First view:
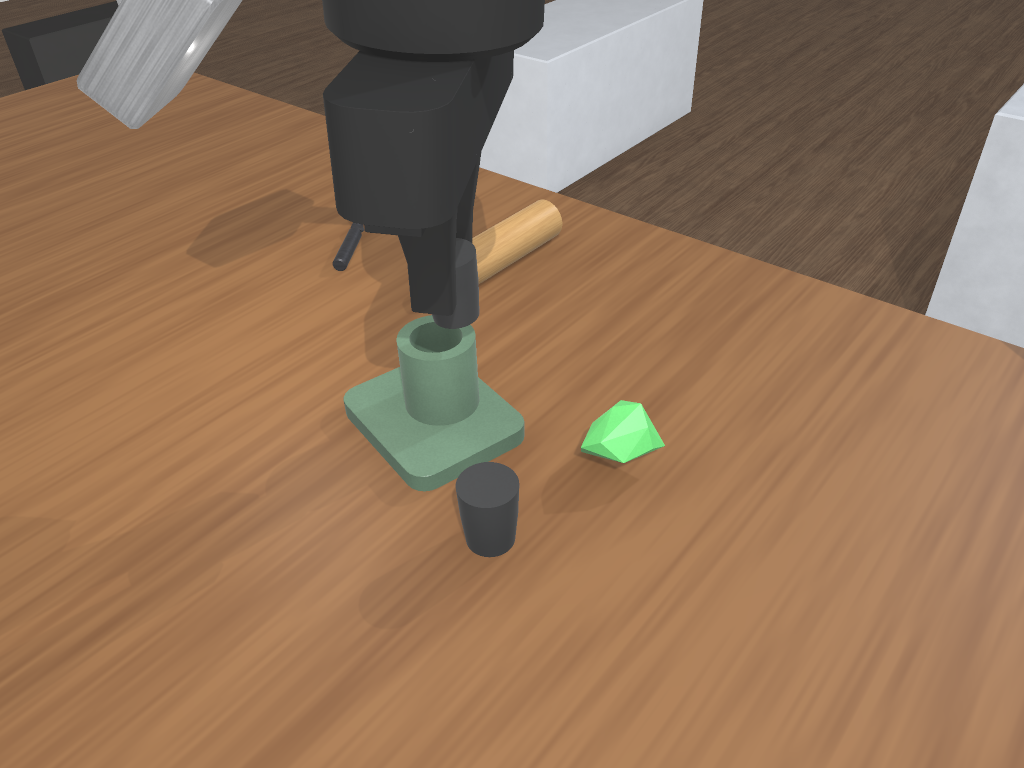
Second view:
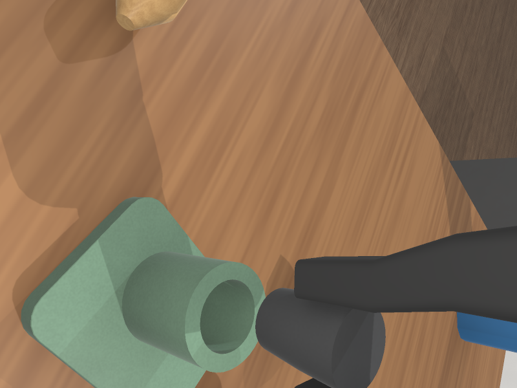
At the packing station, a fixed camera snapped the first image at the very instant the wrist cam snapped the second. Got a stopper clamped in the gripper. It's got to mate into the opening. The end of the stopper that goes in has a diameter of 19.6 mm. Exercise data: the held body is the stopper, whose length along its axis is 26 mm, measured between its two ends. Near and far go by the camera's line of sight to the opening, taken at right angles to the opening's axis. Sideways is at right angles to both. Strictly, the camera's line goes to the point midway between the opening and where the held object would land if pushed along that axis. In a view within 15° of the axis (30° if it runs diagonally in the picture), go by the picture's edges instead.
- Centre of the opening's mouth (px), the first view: x=436, y=336
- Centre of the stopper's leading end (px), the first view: x=456, y=314
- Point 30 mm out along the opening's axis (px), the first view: x=429, y=267
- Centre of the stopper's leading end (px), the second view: x=278, y=319
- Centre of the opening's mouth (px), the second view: x=229, y=316
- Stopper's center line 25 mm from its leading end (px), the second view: x=355, y=347
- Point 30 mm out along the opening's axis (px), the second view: x=317, y=342
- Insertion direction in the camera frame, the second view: [-0.71, 0.00, 0.70]
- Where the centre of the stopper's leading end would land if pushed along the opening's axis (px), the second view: x=251, y=311
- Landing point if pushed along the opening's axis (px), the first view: x=458, y=338
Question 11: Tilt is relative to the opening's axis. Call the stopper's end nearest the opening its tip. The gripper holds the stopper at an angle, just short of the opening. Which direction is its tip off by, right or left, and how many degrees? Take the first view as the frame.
Right, 4 degrees
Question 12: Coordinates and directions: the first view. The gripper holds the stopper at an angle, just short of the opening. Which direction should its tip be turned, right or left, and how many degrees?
Left, 4 degrees
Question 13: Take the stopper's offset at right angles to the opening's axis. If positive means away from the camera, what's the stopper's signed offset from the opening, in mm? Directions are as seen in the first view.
-2 mm
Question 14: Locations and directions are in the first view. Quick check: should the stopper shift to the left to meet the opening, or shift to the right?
It should shift to the left.
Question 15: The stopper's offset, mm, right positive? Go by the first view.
8 mm
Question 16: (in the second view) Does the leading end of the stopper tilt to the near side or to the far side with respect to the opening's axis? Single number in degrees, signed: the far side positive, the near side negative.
2
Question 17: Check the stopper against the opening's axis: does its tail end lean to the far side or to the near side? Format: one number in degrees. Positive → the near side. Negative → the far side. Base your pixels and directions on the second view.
2
